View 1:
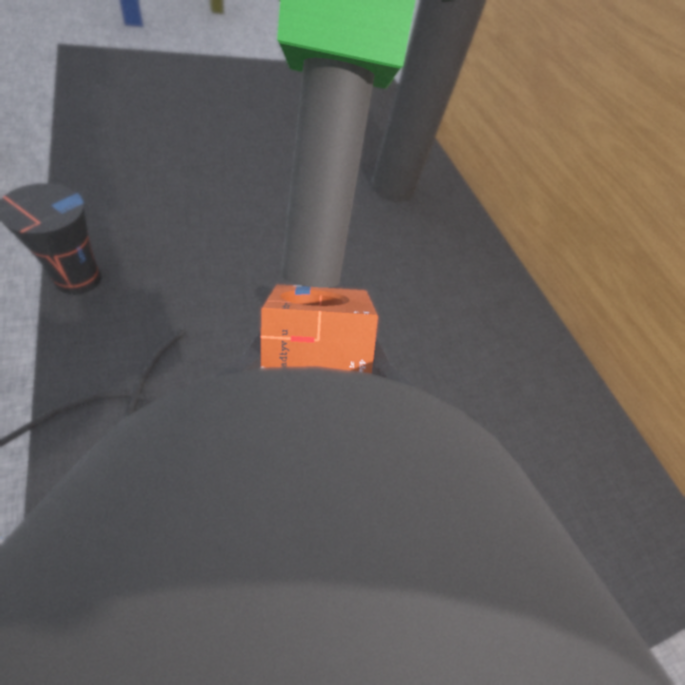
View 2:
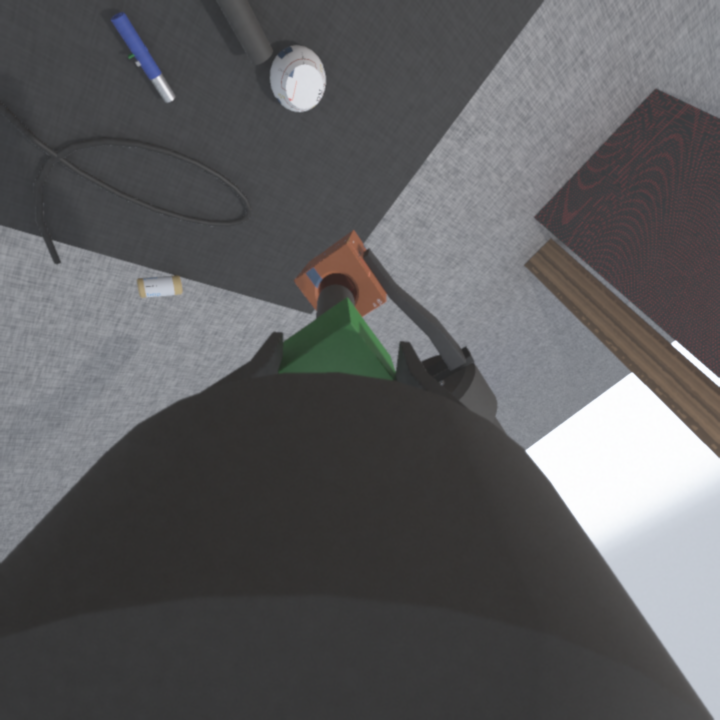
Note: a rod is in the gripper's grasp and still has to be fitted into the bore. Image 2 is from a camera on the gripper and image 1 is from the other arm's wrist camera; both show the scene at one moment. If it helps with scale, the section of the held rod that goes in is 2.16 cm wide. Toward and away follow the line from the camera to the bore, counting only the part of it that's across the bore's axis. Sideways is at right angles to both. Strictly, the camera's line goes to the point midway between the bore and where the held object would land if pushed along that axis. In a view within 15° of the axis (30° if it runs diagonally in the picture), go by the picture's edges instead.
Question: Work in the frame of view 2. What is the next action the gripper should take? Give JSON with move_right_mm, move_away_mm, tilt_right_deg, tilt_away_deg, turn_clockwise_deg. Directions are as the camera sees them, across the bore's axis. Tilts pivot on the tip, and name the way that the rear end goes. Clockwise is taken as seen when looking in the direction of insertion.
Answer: {"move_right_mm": -1.4, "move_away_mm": -3.5, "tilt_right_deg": -7, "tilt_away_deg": 2, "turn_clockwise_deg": 0}
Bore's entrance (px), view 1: (315, 297)
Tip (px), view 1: (310, 278)
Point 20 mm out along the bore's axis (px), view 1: (317, 243)
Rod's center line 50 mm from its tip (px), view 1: (331, 125)
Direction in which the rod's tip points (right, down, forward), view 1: [-0.17, 0.90, 0.41]
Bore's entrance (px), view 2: (336, 293)
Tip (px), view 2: (335, 302)
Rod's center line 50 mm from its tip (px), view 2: (337, 335)
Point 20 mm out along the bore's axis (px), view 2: (333, 302)
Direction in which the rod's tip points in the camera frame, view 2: [-0.07, -0.44, 0.90]
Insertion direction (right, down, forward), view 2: [0.06, -0.42, 0.91]
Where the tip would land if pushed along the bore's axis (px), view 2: (337, 299)
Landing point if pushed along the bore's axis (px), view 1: (309, 298)

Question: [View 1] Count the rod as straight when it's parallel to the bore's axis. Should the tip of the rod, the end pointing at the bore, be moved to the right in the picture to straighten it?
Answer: Yes
